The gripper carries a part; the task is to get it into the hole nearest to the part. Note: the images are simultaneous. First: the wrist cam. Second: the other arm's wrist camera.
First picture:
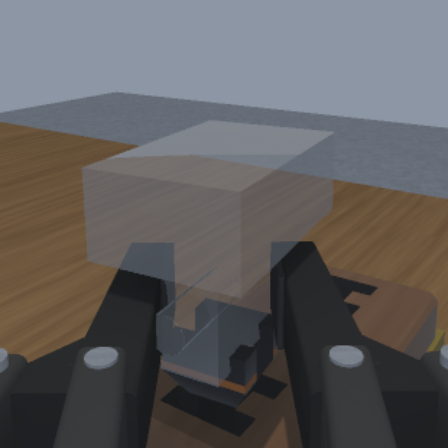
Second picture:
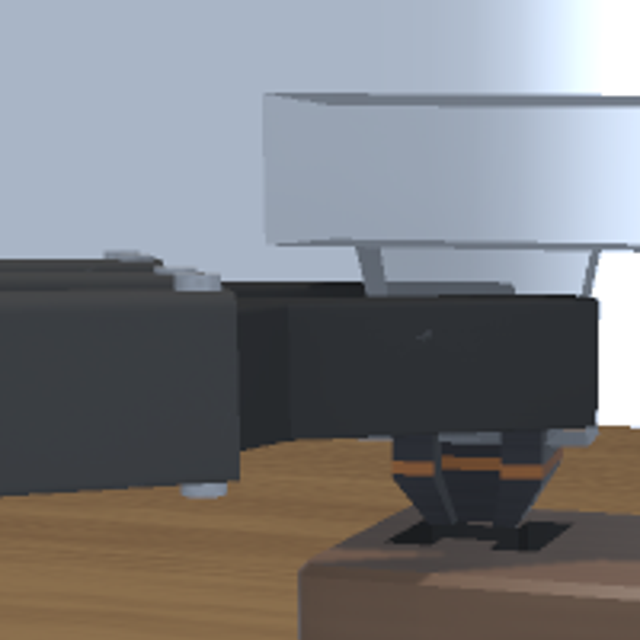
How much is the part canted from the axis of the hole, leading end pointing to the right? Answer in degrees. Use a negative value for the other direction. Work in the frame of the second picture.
0
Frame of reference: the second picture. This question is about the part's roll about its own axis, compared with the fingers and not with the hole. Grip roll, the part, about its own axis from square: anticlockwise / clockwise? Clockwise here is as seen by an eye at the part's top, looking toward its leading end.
clockwise
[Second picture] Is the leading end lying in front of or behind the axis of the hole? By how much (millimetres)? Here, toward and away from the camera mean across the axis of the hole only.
0 mm
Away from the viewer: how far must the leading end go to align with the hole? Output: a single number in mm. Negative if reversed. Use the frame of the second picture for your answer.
0
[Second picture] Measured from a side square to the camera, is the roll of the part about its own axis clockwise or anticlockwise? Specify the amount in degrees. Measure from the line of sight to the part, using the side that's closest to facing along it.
clockwise, 10°
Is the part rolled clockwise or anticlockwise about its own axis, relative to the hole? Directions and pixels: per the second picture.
anticlockwise
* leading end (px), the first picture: [224, 384]
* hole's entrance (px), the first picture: [225, 392]
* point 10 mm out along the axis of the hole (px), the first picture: [224, 349]
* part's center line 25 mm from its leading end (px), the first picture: [223, 274]
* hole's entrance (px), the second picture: [481, 532]
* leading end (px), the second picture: [480, 517]
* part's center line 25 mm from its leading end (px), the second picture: [480, 318]
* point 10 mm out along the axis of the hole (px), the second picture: [482, 454]
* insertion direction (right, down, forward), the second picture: [-0.02, 0.98, 0.20]
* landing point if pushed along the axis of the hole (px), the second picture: [479, 532]
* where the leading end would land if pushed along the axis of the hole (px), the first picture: [224, 392]
